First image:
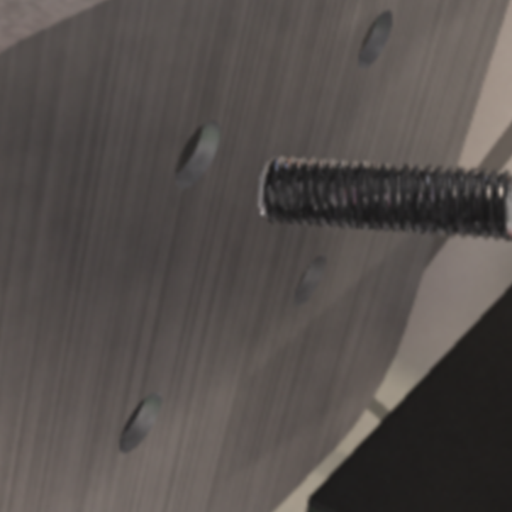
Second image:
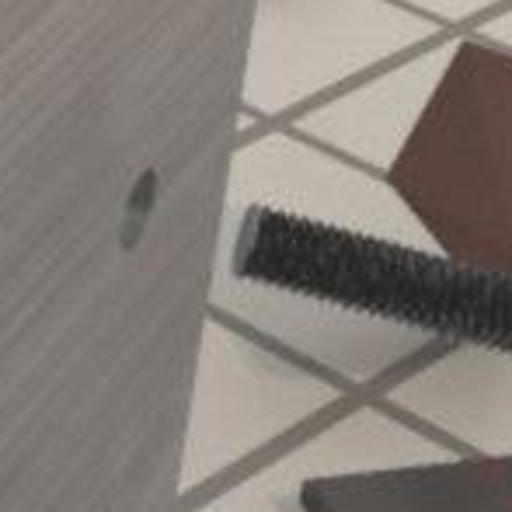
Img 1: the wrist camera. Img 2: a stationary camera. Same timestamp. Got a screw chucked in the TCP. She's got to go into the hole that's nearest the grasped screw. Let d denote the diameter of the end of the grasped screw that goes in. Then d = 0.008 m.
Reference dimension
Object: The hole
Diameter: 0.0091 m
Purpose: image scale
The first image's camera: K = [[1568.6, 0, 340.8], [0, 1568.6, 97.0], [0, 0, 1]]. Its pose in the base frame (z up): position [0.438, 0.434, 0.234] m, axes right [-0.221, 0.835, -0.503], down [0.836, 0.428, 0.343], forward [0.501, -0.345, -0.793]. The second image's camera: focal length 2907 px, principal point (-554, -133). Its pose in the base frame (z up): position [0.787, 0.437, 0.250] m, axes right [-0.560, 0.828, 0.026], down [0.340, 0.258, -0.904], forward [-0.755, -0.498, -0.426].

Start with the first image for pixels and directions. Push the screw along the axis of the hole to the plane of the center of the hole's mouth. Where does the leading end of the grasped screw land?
(198, 149)
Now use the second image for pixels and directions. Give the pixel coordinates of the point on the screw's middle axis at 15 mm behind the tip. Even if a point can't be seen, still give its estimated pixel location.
(394, 282)
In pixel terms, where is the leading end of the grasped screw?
(242, 239)
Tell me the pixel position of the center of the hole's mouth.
(138, 211)
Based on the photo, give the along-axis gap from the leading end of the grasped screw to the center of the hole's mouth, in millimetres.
11
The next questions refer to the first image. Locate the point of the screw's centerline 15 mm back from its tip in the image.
(392, 197)
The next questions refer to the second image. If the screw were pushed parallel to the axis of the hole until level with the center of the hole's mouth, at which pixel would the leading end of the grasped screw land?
(141, 205)
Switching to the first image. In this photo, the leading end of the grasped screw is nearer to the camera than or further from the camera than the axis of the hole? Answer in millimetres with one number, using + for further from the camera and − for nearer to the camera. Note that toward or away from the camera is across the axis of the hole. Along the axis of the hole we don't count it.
-1
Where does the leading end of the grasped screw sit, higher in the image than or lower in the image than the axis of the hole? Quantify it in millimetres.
1 mm higher
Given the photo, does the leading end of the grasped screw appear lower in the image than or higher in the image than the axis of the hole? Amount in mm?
1 mm higher
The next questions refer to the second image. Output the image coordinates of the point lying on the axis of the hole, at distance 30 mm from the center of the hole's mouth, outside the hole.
(437, 311)
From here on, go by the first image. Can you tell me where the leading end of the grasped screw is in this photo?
(271, 188)
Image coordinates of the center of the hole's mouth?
(198, 154)
